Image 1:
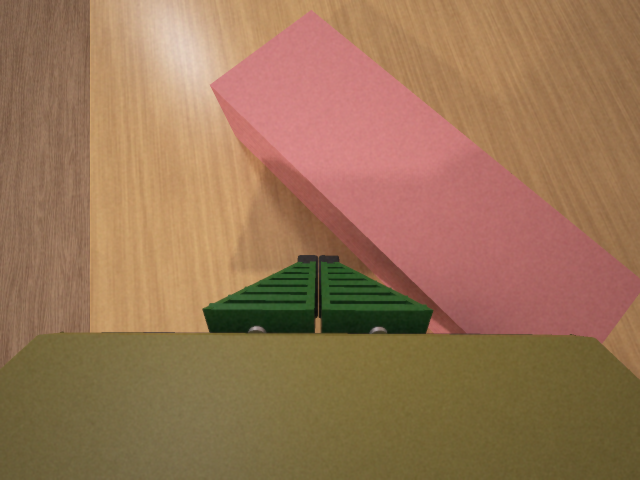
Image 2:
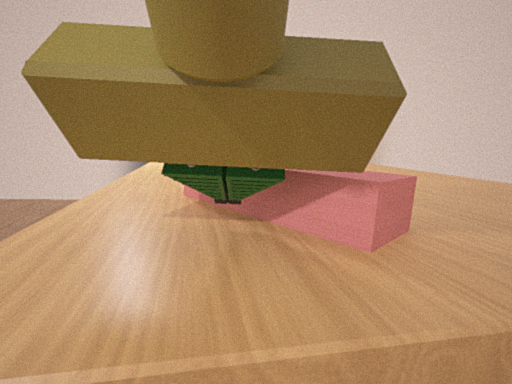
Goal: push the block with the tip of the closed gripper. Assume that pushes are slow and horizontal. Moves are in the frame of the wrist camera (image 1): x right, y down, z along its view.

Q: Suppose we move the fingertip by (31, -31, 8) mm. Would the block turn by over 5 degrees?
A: No.

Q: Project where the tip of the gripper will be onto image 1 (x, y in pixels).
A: (380, 204)
